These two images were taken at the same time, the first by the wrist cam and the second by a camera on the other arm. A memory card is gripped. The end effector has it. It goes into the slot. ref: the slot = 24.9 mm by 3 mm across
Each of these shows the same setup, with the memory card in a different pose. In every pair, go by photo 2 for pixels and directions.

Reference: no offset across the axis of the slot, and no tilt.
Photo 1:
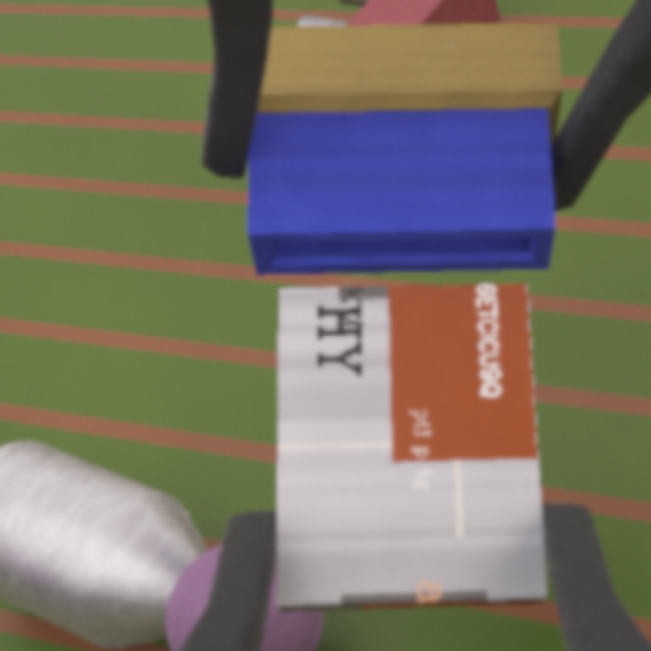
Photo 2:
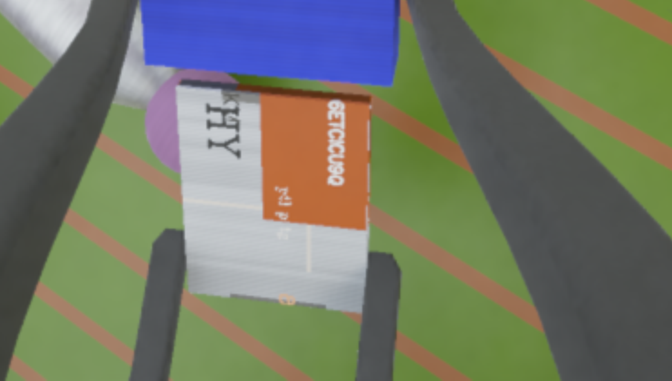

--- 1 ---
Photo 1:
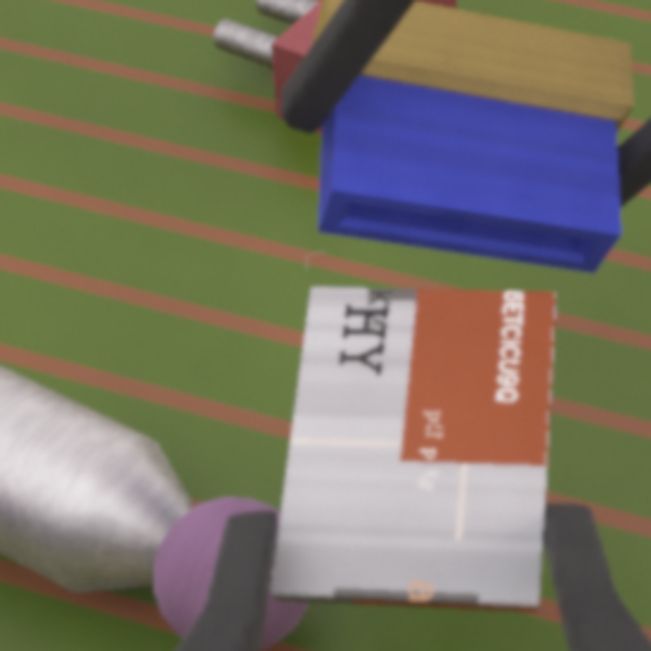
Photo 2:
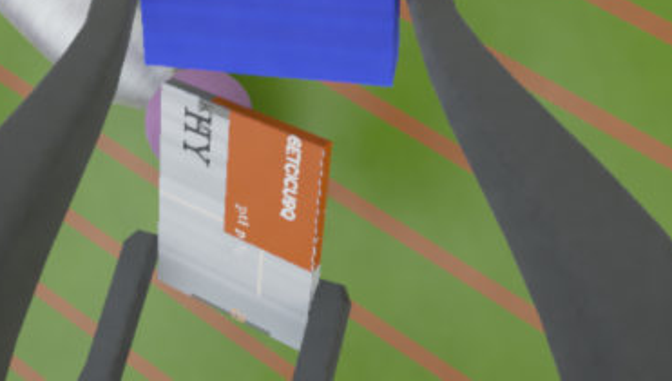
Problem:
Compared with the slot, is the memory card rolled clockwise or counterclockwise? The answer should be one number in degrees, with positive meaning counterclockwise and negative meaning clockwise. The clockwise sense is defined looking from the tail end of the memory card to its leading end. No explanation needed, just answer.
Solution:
21

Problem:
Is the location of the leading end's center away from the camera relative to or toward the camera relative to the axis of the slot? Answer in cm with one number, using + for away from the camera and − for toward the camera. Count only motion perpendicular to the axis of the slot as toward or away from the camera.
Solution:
0.09

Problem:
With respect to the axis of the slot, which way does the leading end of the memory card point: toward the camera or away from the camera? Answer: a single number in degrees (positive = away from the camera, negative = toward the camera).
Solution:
-1
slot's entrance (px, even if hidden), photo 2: (272, 59)
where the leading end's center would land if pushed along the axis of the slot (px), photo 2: (242, 57)
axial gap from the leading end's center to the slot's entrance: 0.75 cm

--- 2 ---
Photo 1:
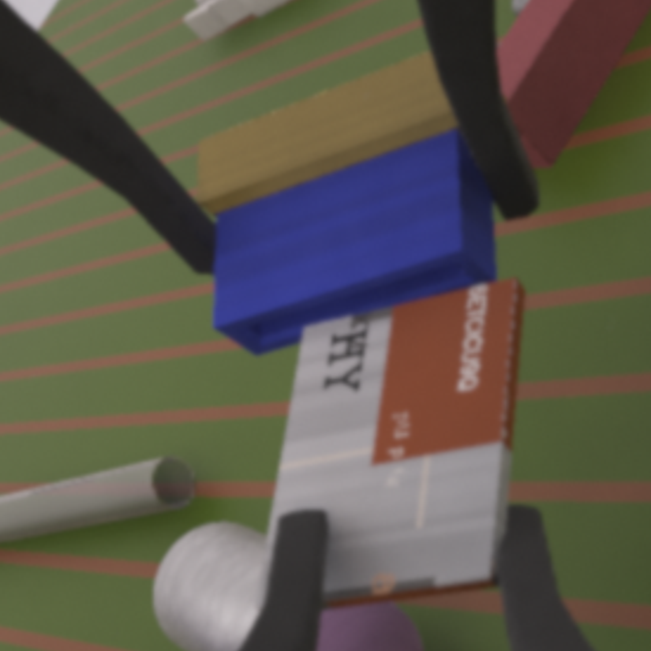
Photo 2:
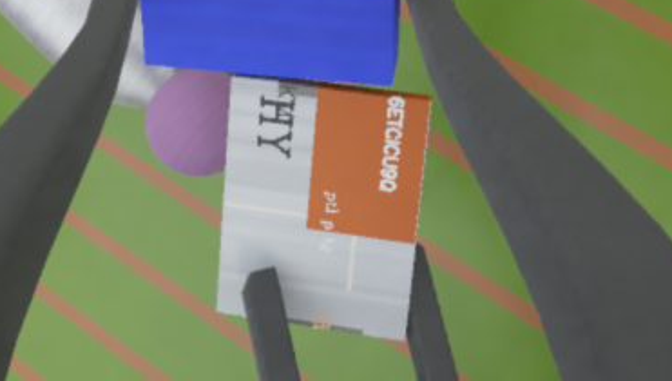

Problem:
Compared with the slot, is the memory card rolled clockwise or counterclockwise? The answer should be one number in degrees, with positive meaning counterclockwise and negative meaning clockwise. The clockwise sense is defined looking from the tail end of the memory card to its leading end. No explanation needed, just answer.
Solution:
-1

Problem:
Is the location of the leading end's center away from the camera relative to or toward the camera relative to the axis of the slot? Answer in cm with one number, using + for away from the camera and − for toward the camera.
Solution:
-0.19

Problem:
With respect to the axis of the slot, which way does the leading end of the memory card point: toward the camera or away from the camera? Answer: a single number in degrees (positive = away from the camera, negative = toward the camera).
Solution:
9
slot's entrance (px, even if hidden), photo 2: (272, 59)
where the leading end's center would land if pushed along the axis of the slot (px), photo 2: (331, 66)
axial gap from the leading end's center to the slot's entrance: 0.25 cm
